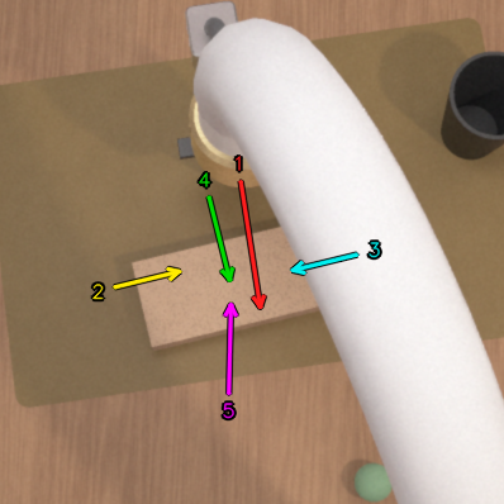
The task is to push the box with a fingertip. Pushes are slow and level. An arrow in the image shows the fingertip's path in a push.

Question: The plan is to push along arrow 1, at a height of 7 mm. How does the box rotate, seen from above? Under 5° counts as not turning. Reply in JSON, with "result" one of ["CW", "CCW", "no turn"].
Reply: {"result": "CW"}
